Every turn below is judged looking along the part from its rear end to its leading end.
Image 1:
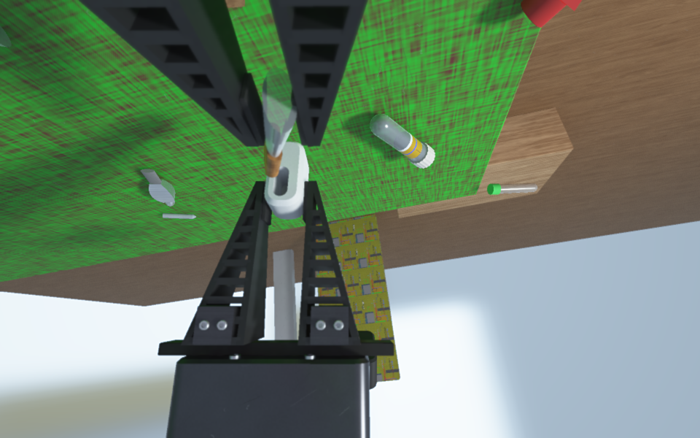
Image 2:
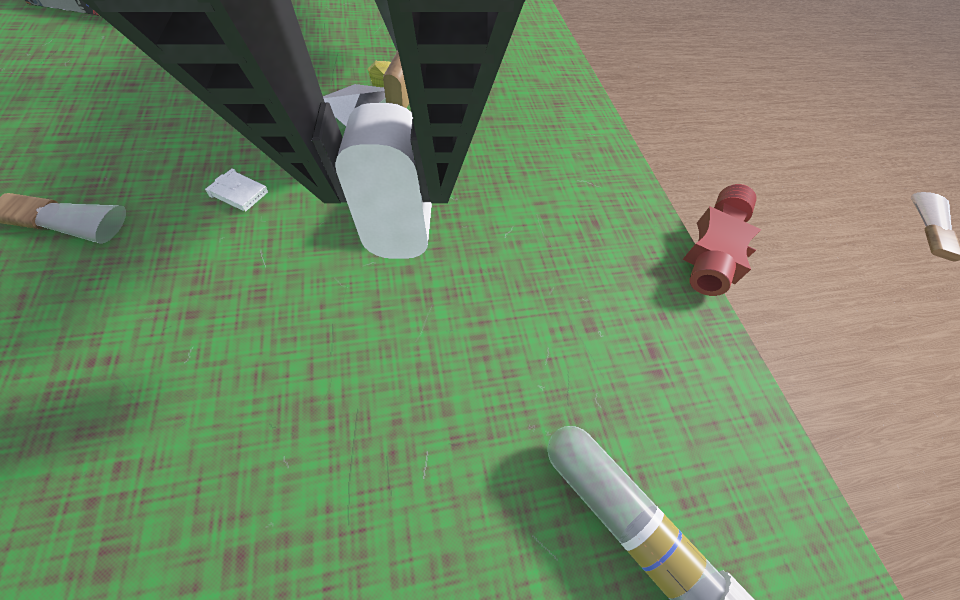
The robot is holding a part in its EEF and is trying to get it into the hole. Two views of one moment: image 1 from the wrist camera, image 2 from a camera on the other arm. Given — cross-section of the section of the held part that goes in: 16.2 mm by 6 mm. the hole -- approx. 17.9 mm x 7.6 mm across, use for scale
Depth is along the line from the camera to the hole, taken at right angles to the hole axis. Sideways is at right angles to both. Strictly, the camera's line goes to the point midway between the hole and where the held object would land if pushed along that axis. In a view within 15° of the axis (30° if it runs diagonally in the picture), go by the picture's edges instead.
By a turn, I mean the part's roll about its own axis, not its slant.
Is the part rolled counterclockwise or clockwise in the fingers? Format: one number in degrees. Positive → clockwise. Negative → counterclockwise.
-7

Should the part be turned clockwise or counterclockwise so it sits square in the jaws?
clockwise
